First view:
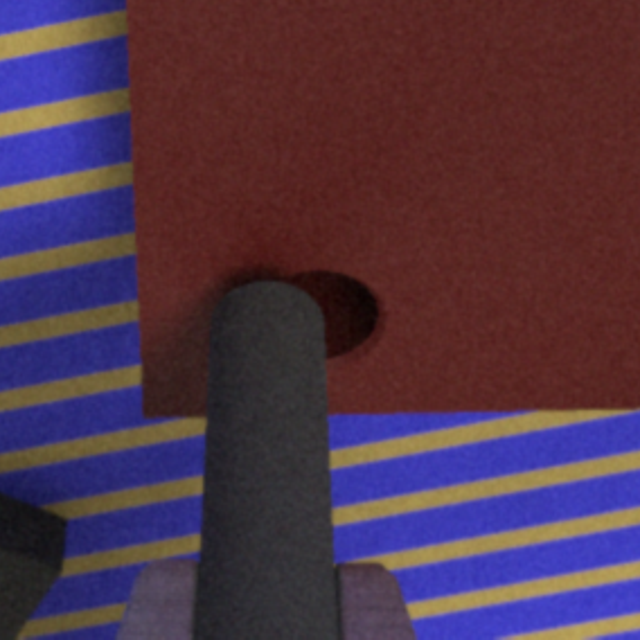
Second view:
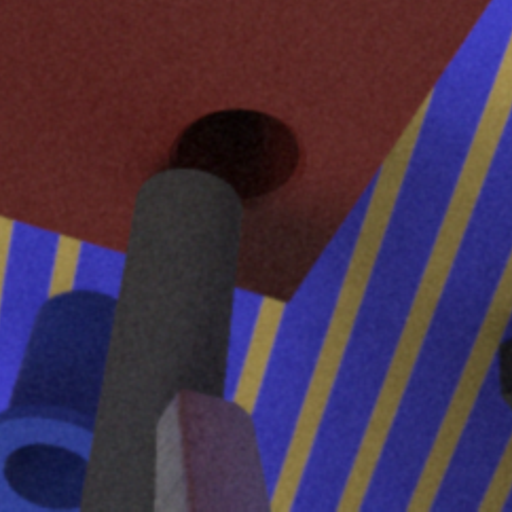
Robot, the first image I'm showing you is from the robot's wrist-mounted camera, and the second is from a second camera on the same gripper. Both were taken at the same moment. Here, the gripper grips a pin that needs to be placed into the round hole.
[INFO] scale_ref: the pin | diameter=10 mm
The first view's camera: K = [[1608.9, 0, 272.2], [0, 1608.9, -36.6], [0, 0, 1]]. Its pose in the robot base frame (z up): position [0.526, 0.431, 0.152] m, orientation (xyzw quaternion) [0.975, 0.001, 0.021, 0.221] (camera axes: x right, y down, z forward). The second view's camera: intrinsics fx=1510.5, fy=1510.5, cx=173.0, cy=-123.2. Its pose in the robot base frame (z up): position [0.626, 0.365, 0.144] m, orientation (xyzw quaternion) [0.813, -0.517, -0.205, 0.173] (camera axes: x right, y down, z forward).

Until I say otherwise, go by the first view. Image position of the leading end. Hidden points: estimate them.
x=267, y=315

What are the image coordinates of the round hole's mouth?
x=315, y=322

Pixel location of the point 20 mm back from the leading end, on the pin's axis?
x=267, y=489

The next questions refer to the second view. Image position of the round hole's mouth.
x=237, y=160

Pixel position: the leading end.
x=190, y=198

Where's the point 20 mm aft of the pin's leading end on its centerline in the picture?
x=165, y=371

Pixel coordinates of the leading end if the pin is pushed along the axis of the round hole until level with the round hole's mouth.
x=190, y=183

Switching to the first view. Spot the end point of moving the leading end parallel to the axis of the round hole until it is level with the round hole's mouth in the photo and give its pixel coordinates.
x=266, y=299

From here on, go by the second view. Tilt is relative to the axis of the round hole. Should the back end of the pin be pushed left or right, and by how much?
Right, 5°

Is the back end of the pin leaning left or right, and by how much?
Left, 5°

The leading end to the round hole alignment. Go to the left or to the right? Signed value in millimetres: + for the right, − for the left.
4

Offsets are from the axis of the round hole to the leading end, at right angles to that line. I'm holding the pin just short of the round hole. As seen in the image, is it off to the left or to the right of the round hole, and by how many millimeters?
To the left, 4 mm

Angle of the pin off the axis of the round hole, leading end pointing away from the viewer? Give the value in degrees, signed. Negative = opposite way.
0

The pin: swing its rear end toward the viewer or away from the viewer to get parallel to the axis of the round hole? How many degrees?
0°

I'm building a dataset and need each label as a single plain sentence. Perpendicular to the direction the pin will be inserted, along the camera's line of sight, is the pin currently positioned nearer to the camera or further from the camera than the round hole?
It is positioned further from the camera.

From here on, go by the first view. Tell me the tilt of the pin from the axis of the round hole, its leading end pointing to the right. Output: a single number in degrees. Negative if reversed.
2

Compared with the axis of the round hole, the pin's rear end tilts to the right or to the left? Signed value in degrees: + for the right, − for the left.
-2
